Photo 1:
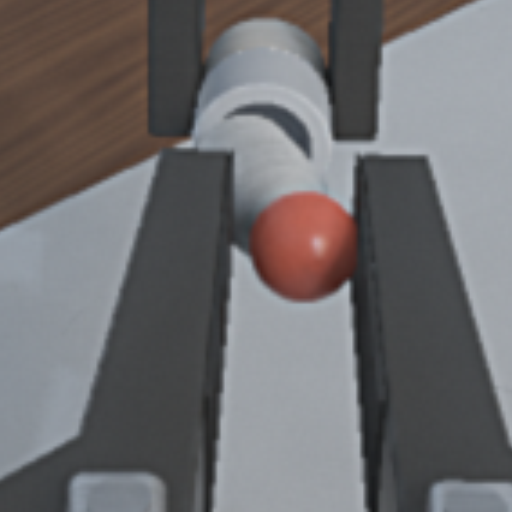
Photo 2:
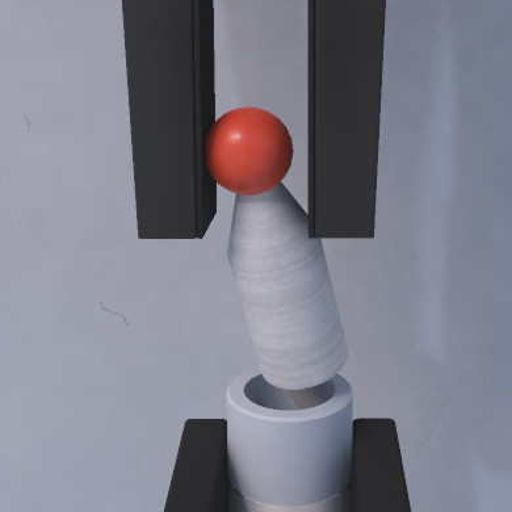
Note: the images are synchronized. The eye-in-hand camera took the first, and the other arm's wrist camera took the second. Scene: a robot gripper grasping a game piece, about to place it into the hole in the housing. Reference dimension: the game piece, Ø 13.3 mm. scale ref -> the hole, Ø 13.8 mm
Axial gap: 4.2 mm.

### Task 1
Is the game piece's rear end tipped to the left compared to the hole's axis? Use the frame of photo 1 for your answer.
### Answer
no
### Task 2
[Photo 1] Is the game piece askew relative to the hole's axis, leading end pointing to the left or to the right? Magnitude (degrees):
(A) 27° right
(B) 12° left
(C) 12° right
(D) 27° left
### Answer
B
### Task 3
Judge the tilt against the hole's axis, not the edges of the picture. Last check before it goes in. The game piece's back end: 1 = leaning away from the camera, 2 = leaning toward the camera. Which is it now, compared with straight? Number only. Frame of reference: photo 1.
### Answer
2
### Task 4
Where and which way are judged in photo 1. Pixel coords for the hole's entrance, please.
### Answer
[261, 148]
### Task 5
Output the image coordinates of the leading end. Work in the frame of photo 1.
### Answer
[243, 162]
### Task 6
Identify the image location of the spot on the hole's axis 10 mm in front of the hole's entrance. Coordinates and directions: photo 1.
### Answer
[260, 184]
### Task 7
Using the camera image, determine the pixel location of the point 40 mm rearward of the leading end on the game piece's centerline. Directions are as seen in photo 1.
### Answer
[316, 262]
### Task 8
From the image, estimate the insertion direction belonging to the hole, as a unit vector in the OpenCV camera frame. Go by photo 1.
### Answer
[-0.01, -0.37, 0.93]
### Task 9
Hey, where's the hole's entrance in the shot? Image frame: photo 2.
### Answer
[289, 388]
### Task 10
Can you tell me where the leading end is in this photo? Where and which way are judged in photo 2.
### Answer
[305, 361]
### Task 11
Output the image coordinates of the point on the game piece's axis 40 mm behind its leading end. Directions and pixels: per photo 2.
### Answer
[239, 115]
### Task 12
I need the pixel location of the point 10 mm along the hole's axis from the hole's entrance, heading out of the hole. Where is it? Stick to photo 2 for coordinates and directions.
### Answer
[289, 324]
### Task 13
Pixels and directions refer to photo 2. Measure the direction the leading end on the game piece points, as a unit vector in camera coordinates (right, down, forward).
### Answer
[0.22, 0.92, 0.33]
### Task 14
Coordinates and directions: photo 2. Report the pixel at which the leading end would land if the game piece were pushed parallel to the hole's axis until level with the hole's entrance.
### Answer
[305, 388]
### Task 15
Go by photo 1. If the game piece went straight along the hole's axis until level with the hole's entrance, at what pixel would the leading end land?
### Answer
[244, 148]
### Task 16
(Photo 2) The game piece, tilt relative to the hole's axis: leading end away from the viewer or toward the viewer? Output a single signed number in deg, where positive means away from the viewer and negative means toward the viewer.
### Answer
13
